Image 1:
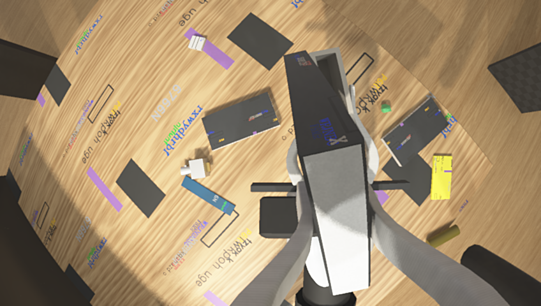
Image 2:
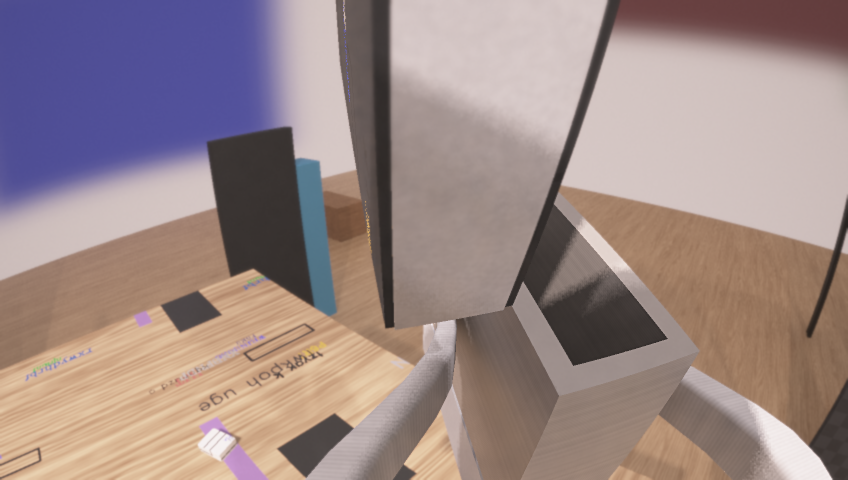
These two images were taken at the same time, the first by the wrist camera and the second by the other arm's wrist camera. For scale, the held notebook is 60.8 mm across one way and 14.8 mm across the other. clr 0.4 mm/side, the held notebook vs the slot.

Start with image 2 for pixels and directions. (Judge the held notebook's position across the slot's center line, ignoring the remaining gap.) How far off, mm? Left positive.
23 mm

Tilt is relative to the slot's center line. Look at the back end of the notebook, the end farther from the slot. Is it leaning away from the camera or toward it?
Toward it

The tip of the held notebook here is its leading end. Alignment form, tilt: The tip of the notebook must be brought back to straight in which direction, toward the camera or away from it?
The tip must be brought back 16.5° toward the camera.

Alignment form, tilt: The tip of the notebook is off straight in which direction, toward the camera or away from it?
The tip is off straight by 16.5° away from the camera.

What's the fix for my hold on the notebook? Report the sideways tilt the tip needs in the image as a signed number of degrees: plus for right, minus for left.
4.0°

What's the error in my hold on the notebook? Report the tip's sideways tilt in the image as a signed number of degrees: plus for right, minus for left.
-4.0°

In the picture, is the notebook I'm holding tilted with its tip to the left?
Yes

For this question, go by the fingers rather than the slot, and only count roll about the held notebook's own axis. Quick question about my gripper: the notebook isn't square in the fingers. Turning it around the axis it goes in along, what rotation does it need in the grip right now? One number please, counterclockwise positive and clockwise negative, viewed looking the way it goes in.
-14.8°

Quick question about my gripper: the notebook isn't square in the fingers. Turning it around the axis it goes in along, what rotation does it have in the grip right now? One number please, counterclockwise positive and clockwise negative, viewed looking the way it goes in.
14.8°

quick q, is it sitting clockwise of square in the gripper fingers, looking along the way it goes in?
no
